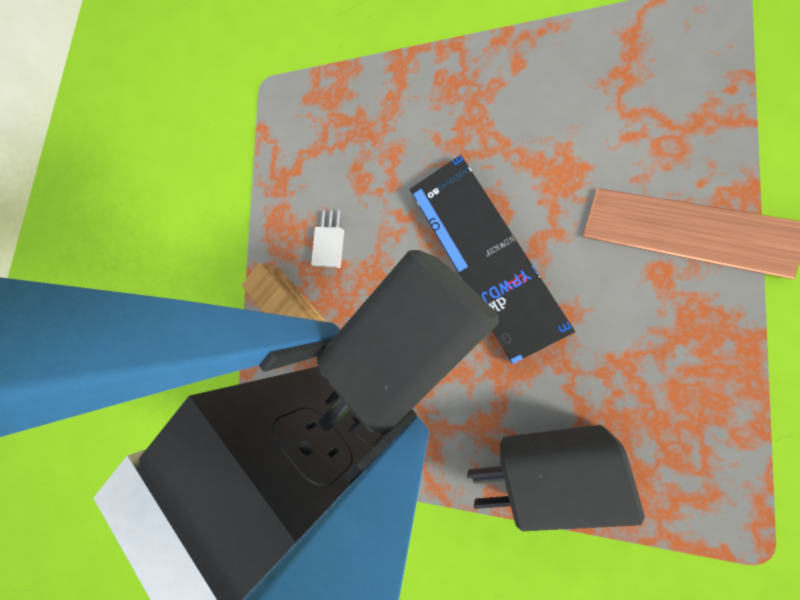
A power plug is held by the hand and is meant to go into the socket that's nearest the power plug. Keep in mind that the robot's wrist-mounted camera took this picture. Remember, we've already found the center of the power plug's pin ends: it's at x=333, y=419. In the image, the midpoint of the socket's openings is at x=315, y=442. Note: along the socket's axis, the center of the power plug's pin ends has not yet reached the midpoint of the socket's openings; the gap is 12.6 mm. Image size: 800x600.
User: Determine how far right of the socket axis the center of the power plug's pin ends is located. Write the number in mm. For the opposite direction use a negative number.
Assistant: -1
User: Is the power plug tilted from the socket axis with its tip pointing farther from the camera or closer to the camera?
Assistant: Farther
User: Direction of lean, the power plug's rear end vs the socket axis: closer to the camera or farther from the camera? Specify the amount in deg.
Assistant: 6° closer
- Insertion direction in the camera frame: [-0.65, 0.75, 0.14]
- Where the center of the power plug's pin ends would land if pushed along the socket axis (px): x=311, y=444
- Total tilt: 6°
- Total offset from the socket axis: 2 mm
